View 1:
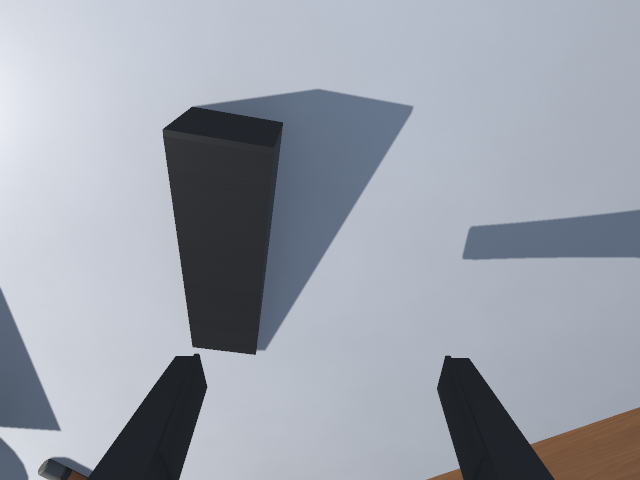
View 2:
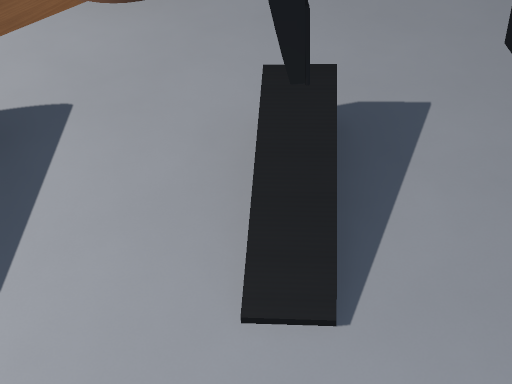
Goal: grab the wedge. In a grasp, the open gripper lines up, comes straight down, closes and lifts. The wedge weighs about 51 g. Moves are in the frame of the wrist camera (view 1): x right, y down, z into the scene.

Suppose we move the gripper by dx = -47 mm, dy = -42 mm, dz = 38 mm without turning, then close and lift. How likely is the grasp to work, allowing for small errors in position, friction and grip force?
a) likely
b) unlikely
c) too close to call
a

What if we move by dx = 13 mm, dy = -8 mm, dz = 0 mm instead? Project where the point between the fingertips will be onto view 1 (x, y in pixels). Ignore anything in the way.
(366, 345)

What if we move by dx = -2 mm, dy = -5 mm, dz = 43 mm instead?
(315, 321)

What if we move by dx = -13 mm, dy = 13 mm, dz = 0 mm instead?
(275, 415)

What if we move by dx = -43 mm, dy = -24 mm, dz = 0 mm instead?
(176, 290)

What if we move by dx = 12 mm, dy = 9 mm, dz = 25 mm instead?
(353, 372)

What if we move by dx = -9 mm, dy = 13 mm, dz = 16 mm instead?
(295, 393)
